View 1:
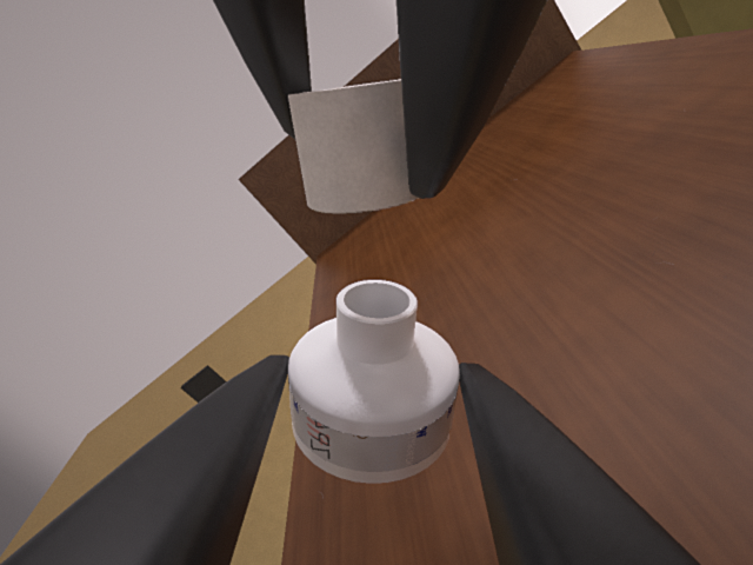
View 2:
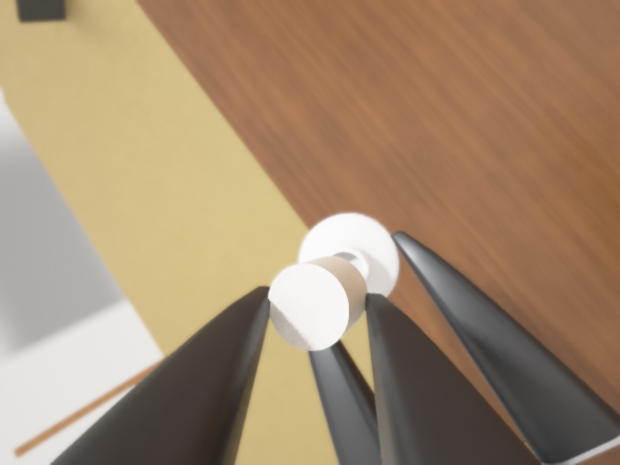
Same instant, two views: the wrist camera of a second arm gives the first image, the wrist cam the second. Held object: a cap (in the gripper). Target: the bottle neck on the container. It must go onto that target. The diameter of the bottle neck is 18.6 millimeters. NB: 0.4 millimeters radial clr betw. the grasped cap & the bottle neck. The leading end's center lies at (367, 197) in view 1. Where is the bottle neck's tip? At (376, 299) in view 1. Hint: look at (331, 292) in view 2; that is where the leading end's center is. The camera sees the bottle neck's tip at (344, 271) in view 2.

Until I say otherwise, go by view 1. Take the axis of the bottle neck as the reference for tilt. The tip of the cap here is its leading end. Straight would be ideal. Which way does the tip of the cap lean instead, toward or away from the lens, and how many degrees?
Toward the lens, 8°
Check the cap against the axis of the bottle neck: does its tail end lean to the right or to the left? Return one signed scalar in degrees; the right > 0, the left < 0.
-9
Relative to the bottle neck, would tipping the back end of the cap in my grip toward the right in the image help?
Yes
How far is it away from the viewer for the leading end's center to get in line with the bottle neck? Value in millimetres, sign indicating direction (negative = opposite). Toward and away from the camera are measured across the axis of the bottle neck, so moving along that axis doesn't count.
1.3
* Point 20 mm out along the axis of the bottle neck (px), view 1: (380, 217)
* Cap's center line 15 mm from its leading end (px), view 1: (357, 118)
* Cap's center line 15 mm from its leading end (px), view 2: (314, 302)
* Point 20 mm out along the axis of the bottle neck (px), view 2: (338, 281)
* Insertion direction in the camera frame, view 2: [0.19, -0.09, 0.98]
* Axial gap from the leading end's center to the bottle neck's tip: 24.9 mm
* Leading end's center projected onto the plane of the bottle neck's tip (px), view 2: (339, 278)
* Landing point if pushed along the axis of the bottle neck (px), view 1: (364, 302)
